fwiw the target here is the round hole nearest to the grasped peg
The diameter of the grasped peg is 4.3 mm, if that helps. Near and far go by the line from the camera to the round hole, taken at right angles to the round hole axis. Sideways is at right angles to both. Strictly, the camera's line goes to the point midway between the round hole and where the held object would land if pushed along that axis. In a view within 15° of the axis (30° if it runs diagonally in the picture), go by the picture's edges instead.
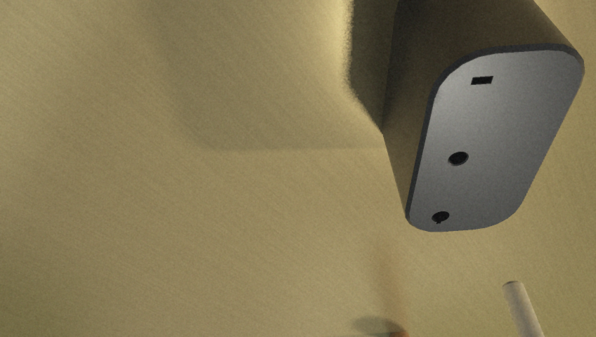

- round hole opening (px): [458, 158]
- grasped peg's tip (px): [510, 283]
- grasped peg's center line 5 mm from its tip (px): [520, 307]
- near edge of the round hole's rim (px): [455, 153]
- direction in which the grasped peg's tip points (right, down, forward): [-0.08, -0.78, 0.61]
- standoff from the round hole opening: 34.0 mm
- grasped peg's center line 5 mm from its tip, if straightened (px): [520, 306]
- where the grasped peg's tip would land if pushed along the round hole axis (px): [460, 162]
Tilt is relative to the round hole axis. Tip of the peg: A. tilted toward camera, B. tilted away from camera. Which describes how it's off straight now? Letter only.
A
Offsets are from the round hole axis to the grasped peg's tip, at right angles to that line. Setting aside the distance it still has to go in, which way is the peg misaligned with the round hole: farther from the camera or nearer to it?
Farther
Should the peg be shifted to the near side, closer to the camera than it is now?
Yes
